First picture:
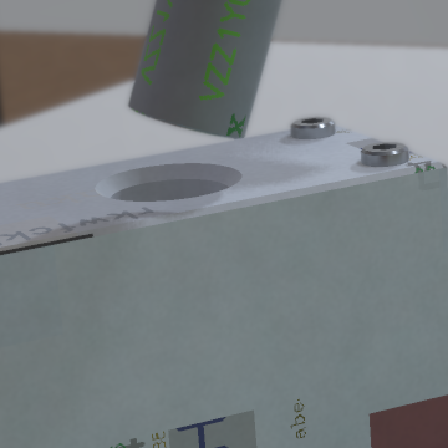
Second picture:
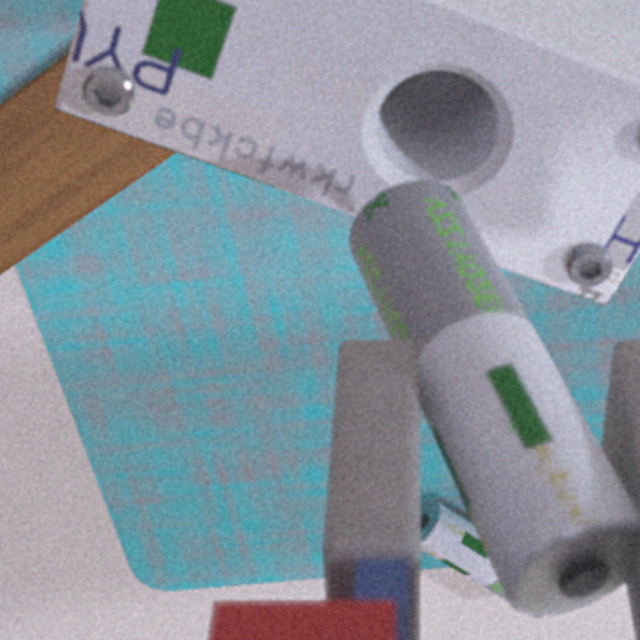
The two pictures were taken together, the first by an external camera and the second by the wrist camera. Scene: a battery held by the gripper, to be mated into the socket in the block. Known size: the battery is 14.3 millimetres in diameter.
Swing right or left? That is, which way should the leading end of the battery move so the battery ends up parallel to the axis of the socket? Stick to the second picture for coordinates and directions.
right
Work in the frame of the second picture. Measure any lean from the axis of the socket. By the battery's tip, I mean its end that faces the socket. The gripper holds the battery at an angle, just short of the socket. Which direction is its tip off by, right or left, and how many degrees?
Left, 19 degrees
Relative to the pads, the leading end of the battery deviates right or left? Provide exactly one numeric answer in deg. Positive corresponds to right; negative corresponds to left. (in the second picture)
-19
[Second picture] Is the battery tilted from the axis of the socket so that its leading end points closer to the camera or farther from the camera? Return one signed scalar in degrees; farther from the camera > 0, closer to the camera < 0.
-10
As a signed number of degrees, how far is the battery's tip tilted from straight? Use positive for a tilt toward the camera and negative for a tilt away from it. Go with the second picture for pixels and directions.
+10°
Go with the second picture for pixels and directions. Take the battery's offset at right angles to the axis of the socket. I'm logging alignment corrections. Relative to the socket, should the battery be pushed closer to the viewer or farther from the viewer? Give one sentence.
It should be pushed closer to the viewer.
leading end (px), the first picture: [185, 123]
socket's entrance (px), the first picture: [168, 181]
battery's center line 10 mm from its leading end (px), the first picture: [207, 41]
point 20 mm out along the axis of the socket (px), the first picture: [154, 20]
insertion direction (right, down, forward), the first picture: [0.09, 0.96, 0.27]
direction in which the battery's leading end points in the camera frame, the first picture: [-0.26, 0.95, 0.15]
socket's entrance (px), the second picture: [437, 133]
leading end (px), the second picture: [406, 226]
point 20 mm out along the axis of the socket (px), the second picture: [440, 222]
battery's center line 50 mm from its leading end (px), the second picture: [581, 572]
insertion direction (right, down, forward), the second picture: [0.00, -0.61, 0.80]
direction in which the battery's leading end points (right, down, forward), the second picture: [-0.32, -0.69, 0.64]
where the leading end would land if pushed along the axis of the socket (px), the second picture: [406, 188]
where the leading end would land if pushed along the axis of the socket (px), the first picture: [191, 196]
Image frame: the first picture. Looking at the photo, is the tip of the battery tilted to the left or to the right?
To the left.
